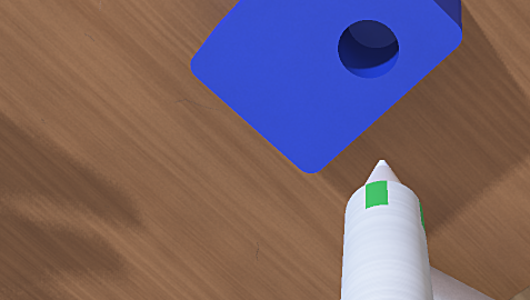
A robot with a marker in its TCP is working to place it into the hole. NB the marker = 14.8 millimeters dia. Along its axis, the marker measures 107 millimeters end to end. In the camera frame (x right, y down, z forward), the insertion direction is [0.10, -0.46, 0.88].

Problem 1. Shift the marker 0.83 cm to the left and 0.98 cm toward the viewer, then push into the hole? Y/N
No. Tilt the marker's tail end 4.2° to the left and 3.5° away from the viewer, pivoting on its leading end. Then make that move, and guide it straight in.

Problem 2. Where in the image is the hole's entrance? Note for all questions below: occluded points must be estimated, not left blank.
[368, 49]

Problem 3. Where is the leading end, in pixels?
[382, 162]

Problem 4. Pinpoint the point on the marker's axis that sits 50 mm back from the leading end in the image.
[386, 285]

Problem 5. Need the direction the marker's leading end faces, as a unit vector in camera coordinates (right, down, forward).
[0.02, -0.42, 0.91]

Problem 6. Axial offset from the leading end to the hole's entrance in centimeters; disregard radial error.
4.12 cm

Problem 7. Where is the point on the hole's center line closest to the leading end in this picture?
[352, 114]

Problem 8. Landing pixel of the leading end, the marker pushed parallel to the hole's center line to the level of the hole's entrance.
[393, 91]
